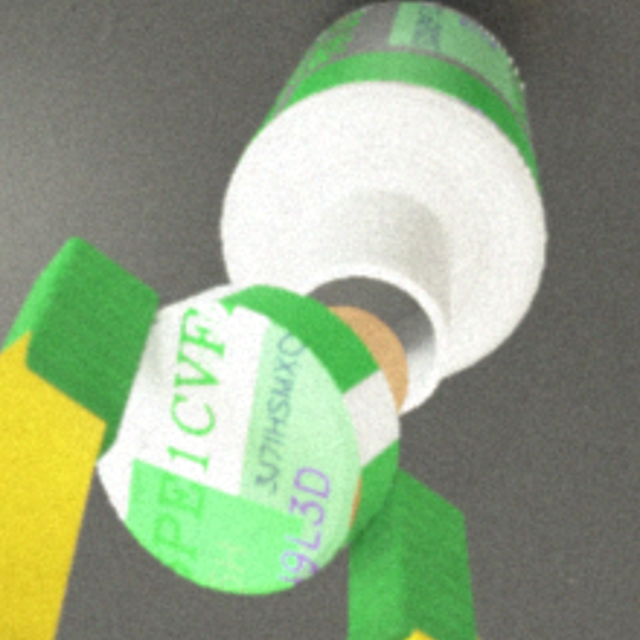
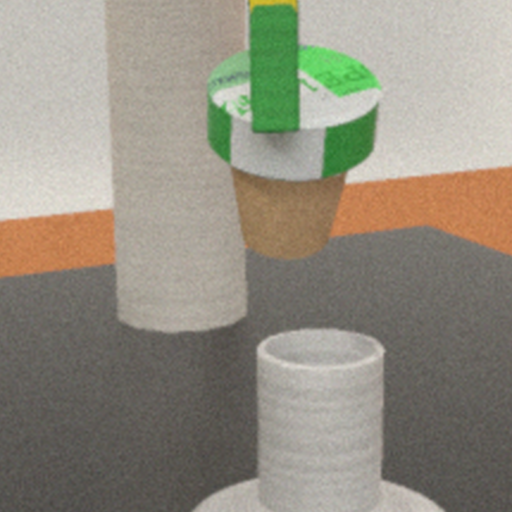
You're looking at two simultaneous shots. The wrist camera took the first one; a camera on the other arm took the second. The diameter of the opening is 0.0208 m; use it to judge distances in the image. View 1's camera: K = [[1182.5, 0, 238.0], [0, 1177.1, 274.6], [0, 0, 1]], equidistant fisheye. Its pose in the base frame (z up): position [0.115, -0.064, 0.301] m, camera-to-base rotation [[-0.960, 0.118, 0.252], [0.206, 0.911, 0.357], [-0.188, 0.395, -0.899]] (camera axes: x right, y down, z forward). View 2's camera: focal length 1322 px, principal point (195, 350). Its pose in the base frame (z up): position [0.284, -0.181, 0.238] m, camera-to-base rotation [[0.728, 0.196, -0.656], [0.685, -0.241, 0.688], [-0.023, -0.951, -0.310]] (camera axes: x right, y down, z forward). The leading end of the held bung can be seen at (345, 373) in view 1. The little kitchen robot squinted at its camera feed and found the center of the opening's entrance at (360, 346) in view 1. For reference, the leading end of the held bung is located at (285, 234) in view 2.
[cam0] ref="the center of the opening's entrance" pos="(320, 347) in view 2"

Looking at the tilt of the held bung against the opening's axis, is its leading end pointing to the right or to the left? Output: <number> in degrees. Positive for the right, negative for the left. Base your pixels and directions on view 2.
-3
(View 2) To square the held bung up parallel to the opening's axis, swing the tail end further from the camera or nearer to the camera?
Further
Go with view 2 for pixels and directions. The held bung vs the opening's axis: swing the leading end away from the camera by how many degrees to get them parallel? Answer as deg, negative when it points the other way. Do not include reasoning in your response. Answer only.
-21
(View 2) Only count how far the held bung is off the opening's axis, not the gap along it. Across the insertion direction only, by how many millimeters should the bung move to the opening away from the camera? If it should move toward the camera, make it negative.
+5.1 mm
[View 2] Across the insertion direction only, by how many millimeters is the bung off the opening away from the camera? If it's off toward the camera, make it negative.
-5.1 mm
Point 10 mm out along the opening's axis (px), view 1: (352, 382)
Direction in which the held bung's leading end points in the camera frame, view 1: [0.48, -0.18, 0.86]
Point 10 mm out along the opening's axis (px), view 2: (320, 295)
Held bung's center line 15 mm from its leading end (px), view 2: (289, 160)
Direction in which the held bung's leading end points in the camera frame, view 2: [-0.01, 0.78, 0.63]
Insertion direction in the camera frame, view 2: [0.02, 0.95, 0.31]
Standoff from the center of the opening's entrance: 22.8 mm
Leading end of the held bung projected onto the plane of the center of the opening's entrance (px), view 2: (285, 355)
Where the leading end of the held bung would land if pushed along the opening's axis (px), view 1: (363, 291)
